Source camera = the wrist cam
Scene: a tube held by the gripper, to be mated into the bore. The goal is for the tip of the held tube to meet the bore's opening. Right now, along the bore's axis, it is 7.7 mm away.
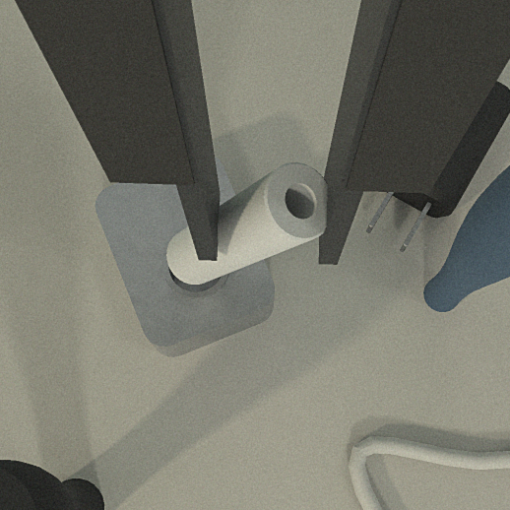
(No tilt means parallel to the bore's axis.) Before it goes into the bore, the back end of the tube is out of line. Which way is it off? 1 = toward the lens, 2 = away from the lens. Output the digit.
1
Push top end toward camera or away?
away
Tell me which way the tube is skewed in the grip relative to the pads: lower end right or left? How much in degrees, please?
left, 26°
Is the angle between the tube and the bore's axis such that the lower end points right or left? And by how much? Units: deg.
left, 22°
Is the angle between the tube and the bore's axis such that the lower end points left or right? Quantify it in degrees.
left, 22°
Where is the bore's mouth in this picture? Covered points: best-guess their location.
[196, 265]
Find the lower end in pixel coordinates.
[193, 257]
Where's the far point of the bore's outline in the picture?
[188, 240]
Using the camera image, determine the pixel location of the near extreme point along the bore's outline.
[204, 290]
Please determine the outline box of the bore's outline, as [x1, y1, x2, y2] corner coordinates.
[168, 239, 223, 292]
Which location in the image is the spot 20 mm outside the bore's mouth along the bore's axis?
[189, 242]
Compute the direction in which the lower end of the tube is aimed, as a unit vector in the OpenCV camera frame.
[-0.45, 0.05, 0.89]
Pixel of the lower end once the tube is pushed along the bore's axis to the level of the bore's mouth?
[196, 265]
